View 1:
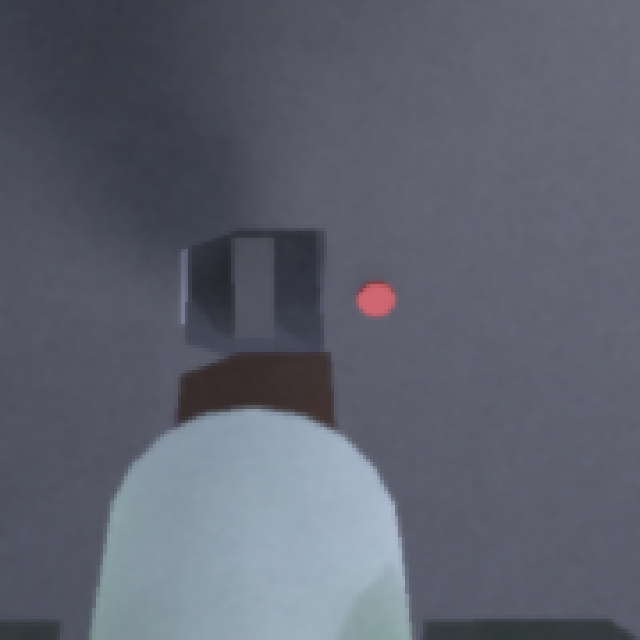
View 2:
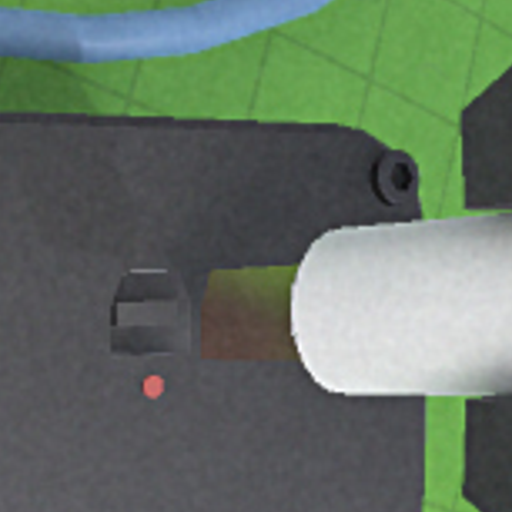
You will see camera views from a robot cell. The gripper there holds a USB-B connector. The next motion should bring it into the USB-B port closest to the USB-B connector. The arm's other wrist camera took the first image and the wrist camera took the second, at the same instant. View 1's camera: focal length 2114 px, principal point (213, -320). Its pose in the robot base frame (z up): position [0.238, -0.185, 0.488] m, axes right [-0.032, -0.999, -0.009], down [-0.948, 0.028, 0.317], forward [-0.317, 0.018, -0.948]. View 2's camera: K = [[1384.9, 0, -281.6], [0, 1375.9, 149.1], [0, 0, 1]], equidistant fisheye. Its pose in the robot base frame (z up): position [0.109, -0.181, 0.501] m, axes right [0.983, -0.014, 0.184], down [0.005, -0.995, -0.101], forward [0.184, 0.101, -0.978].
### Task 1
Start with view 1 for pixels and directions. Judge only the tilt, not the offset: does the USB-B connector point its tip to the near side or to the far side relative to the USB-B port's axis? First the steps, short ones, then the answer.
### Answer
Tip at (255, 429)
10 mm back along its center line: (253, 526)
If it were straight, that would be at (258, 576)
The difference has a component of 45.2 px to the near side
At about 18.48 px/mm, that's 45.2 / 18.48 = 2.4 mm
Its back end leans asin(2.4 / 10) = 14° that way, so its tip points to the far side
Answer: far side

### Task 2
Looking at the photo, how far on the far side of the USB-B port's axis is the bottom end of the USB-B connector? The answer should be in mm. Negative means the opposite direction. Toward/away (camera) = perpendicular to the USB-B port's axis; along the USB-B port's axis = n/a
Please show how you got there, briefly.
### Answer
View 1: tip at (255, 429), USB-B port at (253, 296)
View 2: tip at (232, 314), USB-B port at (151, 313)
Let g be the gap along the axis, d the offset away from view 1's camera, and s the offset to the right in view 1
s ≈ 0.0 mm
In view 1 it looks 6.2 mm out along the axis: 0.57 g + 0.82 d = 6.2
In view 2 it looks 6.8 mm out along the axis: 0.48 g - 0.88 d + 0.04 s = 6.8
Solving: g = 12.3 mm, d = -1.0 mm
Answer: -1.0

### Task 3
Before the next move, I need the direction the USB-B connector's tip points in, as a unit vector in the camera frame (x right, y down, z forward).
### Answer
[0.03, -0.08, 1.00]

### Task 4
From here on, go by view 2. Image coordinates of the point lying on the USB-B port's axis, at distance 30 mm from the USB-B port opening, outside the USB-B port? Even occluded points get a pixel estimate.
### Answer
(345, 315)

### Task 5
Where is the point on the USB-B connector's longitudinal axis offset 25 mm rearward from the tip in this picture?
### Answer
(478, 305)

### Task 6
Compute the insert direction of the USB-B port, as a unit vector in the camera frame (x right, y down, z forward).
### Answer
[-0.18, 0.10, 0.98]

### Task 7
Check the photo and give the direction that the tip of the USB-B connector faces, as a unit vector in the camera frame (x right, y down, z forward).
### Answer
[-0.42, 0.11, 0.90]

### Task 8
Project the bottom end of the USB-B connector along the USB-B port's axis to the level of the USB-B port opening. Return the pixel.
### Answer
(161, 313)

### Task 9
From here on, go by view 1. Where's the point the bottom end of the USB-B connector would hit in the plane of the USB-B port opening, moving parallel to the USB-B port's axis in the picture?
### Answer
(253, 280)

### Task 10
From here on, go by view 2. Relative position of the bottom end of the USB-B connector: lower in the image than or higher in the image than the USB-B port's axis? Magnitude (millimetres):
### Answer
0.0 mm
